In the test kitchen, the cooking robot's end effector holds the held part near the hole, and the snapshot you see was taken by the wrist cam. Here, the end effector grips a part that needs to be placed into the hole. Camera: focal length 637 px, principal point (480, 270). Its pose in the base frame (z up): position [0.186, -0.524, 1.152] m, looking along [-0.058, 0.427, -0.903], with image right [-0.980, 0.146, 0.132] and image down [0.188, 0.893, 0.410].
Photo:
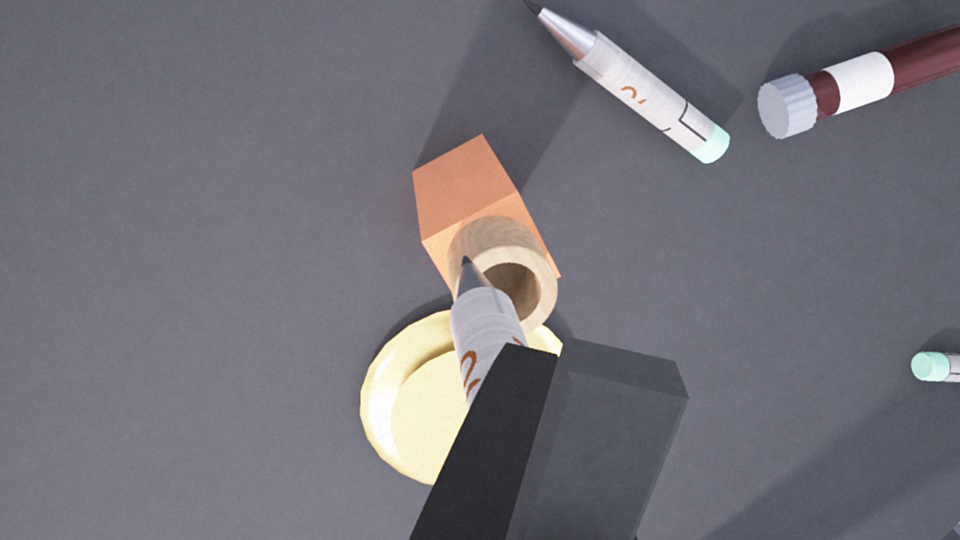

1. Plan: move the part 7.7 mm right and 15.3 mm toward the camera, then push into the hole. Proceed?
No. That move goes the wrong way. Tilt the part's tail end 3° toward the camera, pivoting on its leading end. Move the part 7.7 mm right and 15.3 mm away from the camera. Then guide it straight in.
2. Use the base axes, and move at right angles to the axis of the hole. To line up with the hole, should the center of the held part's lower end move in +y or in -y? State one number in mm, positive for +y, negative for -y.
14.0
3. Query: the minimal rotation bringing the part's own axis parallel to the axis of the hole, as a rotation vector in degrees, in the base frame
[3, 0, 0]
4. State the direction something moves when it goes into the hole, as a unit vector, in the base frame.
[0.00, 0.00, -1.00]
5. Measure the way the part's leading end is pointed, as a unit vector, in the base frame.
[0.01, -0.05, -1.00]
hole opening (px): (506, 294)
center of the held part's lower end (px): (465, 257)
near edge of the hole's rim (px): (496, 264)
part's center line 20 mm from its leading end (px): (475, 292)
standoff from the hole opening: 0.2 mm
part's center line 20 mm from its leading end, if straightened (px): (474, 289)
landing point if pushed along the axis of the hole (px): (465, 257)
